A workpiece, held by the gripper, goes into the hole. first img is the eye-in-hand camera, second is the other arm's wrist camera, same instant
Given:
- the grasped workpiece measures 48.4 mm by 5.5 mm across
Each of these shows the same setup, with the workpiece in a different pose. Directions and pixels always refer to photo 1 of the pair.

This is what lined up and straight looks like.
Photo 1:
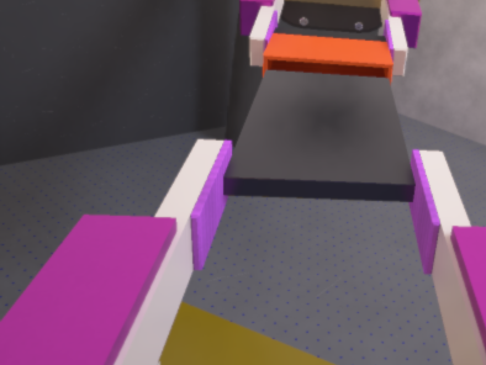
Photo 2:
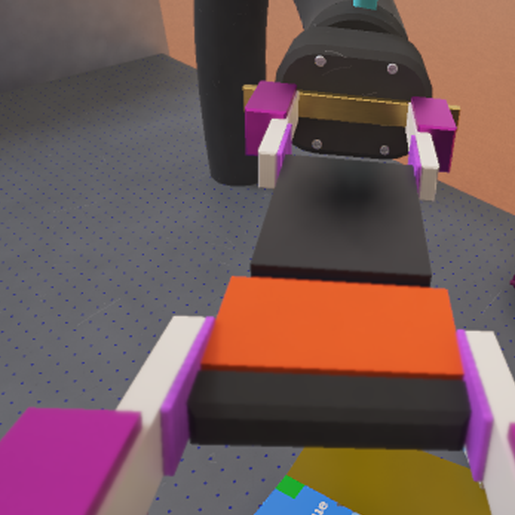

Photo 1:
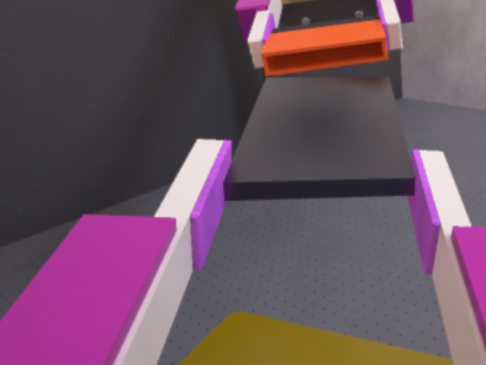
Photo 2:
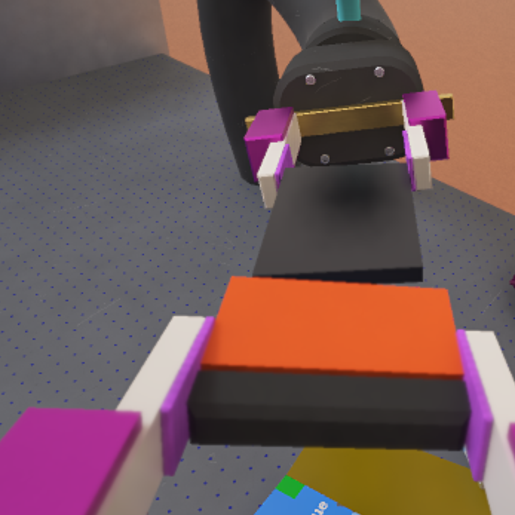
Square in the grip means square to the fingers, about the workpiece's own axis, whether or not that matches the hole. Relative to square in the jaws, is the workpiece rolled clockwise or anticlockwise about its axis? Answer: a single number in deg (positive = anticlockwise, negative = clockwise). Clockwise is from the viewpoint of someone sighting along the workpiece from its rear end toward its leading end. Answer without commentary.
+5
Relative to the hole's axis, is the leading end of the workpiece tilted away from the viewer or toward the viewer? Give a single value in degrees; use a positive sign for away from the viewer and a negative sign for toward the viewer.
0
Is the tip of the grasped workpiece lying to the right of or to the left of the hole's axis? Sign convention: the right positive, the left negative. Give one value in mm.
+2.2
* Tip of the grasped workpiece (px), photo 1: [328, 83]
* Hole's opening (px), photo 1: [325, 56]
